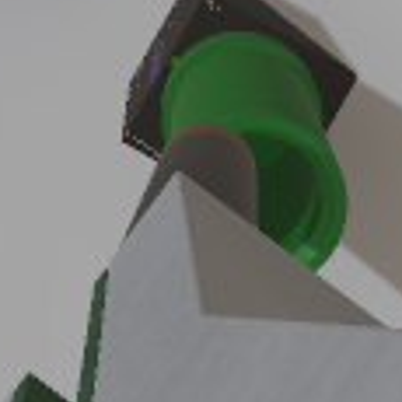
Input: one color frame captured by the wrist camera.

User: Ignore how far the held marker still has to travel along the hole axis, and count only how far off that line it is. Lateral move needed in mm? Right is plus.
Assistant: 8 mm

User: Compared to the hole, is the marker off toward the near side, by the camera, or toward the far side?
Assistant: Toward the near side, 8 mm.

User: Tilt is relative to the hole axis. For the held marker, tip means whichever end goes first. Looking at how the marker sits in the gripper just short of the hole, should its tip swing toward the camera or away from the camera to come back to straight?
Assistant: Its tip should swing 11° toward the camera.

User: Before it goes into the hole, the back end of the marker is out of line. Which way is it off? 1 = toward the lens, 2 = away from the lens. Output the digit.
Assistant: 1
